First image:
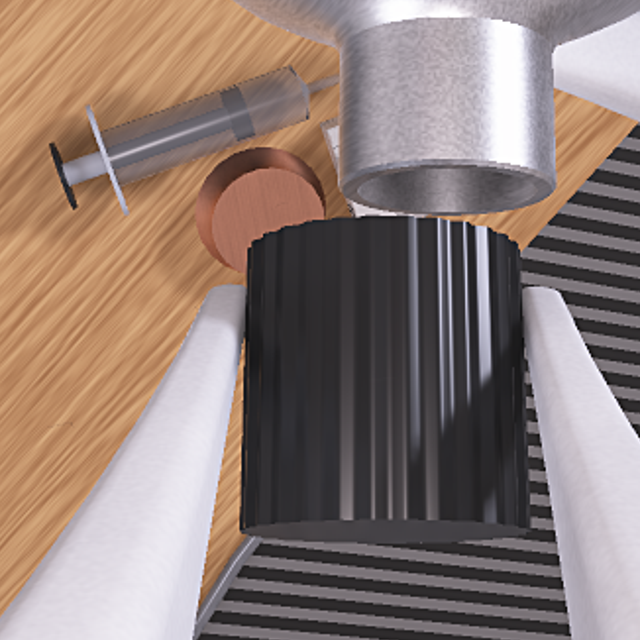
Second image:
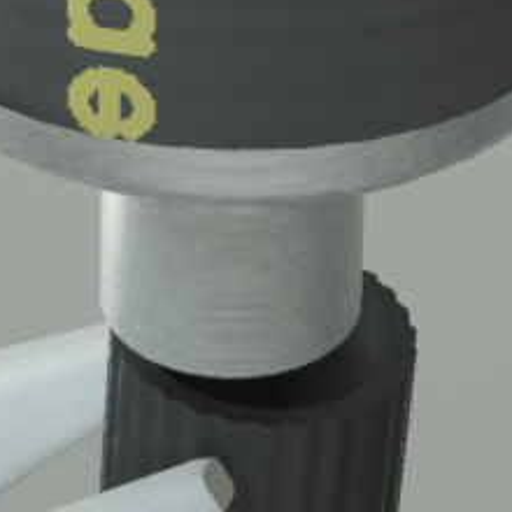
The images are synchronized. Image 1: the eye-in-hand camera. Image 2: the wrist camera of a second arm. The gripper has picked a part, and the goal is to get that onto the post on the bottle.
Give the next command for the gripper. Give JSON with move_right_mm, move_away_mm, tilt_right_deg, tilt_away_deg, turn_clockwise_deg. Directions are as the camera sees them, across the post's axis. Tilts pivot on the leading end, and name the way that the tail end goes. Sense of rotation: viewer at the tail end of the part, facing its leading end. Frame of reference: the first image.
{"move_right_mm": 7.2, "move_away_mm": -0.9, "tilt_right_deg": -1, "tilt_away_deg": 3, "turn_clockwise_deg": 0}
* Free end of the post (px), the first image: (446, 191)
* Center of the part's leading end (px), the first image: (383, 253)
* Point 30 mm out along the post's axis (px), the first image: (448, 460)
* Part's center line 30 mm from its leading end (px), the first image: (384, 526)
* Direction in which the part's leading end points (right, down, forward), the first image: [0.00, -0.94, 0.34]
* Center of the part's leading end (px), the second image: (264, 323)
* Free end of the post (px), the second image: (231, 299)
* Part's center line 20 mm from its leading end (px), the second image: (249, 491)
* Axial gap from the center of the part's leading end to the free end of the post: 7.1 mm
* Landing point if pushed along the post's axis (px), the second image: (265, 261)
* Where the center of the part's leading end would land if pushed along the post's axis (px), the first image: (383, 193)

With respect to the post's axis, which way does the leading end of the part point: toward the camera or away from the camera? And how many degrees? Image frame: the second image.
Toward, 1°
